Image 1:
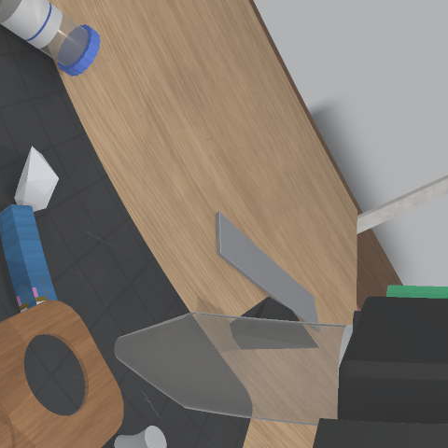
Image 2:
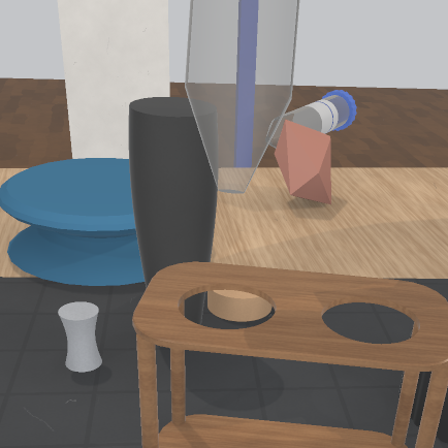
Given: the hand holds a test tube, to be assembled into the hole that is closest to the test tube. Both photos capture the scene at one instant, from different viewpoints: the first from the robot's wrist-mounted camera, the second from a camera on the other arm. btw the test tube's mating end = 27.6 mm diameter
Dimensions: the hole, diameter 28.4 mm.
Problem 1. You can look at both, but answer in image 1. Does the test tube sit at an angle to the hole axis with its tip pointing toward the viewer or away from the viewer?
toward
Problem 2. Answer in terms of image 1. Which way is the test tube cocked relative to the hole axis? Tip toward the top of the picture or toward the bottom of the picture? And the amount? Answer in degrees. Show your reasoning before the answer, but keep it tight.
Tip at (120, 348)
50 mm back along its center line: (277, 370)
If it were straight, that would be at (253, 292)
The difference has a component of 83.4 px toward the bottom of the picture
At about 3.84 px/mm, that's 83.4 / 3.84 = 21.7 mm
Its tail end leans asin(21.7 / 50) = 26° that way, so its tip points toward the top of the picture
Answer: 26° up
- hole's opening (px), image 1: (57, 373)
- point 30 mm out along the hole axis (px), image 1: (113, 351)
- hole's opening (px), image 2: (227, 305)
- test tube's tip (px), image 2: (231, 191)
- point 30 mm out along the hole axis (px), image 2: (229, 204)
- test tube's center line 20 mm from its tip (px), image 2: (237, 112)
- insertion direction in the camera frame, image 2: [-0.07, 0.84, 0.54]
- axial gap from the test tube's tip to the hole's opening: 33.6 mm
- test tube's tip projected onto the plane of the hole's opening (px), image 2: (228, 305)
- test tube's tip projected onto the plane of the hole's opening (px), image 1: (57, 374)
